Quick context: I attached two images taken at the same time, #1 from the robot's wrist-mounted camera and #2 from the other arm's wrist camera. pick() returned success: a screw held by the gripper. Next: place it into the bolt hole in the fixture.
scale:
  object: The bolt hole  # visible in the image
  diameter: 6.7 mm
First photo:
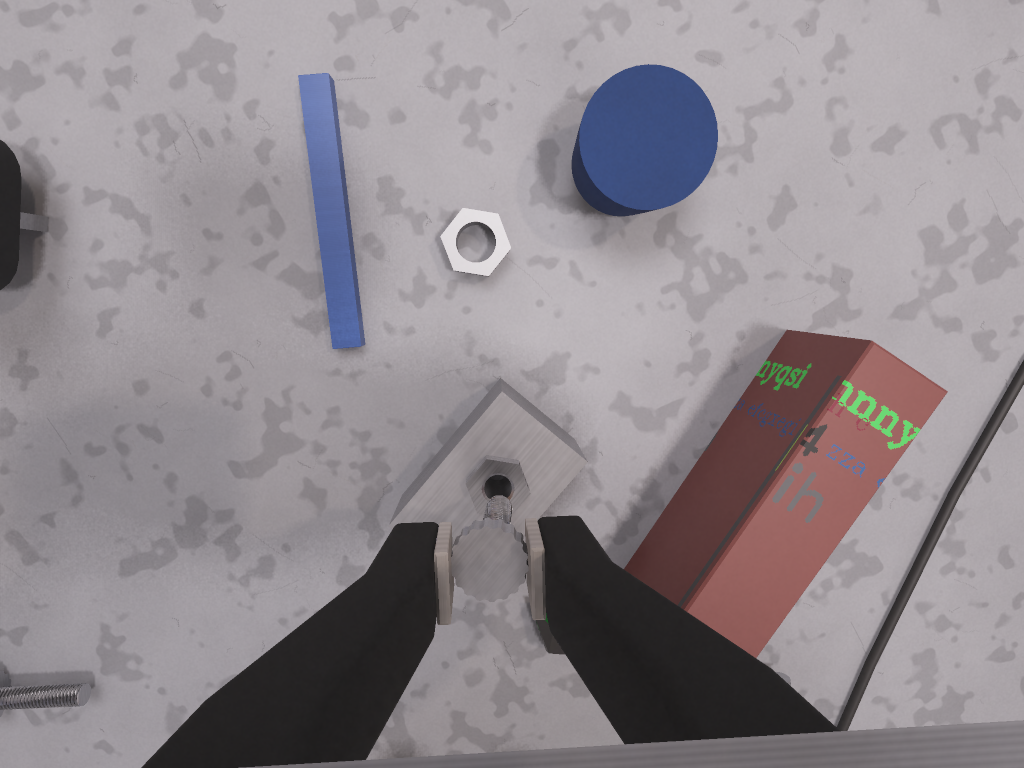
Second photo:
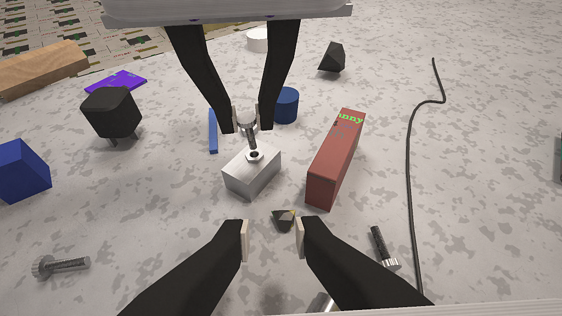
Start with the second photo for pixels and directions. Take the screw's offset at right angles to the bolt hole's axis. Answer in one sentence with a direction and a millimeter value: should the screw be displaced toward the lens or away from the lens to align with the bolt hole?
It should be displaced 1.4 mm away from the lens.
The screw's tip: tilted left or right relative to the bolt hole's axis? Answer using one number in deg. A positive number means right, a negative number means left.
4
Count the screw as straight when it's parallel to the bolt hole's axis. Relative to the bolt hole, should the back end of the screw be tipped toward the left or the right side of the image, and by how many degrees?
Toward the right side, 4 degrees
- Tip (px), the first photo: (499, 507)
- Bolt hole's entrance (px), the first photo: (498, 489)
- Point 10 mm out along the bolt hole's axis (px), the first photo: (498, 502)
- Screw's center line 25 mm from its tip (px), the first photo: (490, 553)
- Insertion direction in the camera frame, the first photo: [-0.03, -0.14, 0.99]
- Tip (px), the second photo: (253, 147)
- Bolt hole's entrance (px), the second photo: (254, 154)
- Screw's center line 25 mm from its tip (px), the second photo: (247, 123)
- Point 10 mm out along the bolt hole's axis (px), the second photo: (253, 145)
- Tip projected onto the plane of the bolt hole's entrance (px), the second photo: (254, 155)
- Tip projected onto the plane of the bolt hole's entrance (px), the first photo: (498, 494)
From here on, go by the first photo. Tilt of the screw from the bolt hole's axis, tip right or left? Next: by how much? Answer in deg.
Right, 4°
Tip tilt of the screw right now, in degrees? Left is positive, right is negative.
-4°
